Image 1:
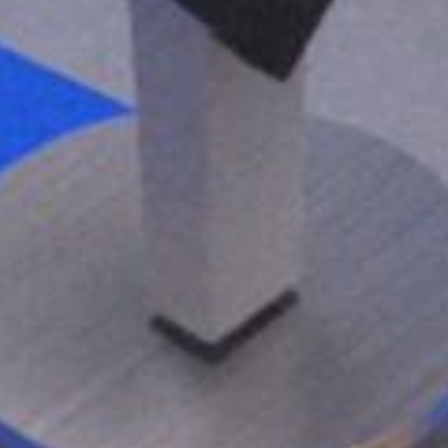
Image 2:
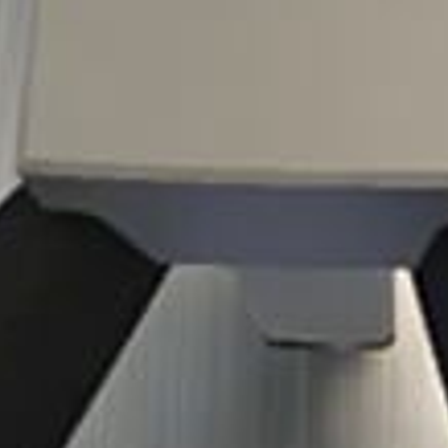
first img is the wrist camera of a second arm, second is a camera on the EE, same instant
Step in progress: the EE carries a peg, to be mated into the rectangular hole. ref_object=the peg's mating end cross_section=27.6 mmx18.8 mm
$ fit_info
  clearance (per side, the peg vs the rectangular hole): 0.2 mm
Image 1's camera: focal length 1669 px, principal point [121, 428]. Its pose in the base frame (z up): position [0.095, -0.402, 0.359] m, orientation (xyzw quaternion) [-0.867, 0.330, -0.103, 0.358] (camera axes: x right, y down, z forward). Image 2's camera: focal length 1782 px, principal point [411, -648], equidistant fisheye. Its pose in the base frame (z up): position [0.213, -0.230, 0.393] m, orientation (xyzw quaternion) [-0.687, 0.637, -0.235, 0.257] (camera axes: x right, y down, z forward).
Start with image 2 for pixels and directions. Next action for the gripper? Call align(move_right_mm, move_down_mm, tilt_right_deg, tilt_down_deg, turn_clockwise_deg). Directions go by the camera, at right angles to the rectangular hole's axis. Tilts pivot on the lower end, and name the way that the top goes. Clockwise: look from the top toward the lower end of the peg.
align(0.0, 0.0, 0, 0, 0)
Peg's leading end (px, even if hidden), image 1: [224, 293]
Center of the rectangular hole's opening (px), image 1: [224, 310]
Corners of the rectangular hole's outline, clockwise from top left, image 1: [143, 323], [236, 257], [304, 297], [211, 367]
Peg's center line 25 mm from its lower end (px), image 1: [222, 197]
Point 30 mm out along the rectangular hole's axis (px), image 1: [222, 195]
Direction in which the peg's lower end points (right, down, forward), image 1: [0.06, 0.69, 0.72]
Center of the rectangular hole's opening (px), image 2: [331, 259]
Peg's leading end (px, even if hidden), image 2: [330, 253]
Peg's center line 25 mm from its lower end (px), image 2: [321, 217]
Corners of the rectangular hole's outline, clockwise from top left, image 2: [269, 170], [397, 172], [396, 350], [263, 347]
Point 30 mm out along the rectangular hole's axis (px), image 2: [321, 216]
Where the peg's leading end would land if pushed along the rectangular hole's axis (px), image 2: [331, 259]
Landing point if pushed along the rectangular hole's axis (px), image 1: [224, 310]

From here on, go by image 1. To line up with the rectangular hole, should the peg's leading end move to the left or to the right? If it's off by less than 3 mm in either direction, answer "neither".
neither
